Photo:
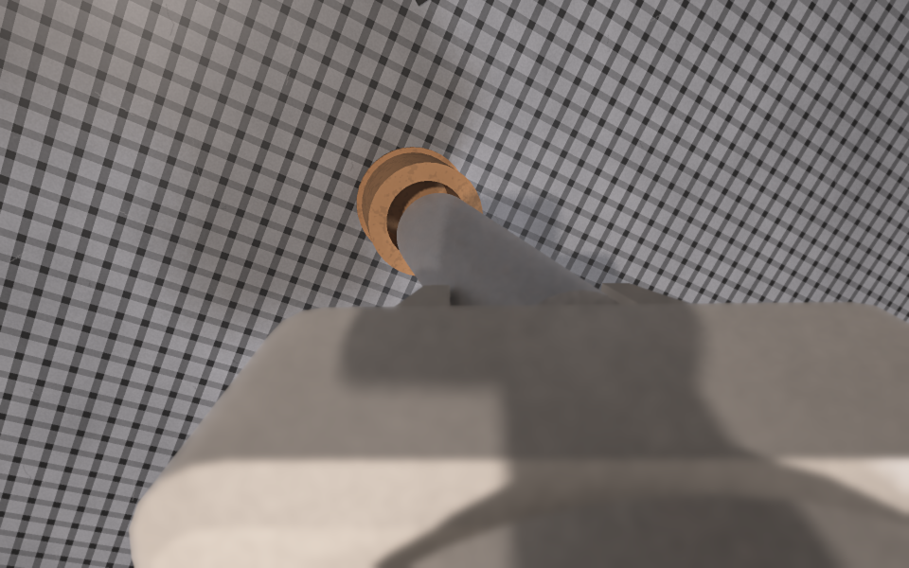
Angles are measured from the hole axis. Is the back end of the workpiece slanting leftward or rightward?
It slants rightward.
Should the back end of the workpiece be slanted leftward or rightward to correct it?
It should be slanted leftward.
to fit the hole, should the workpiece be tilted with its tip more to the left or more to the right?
right
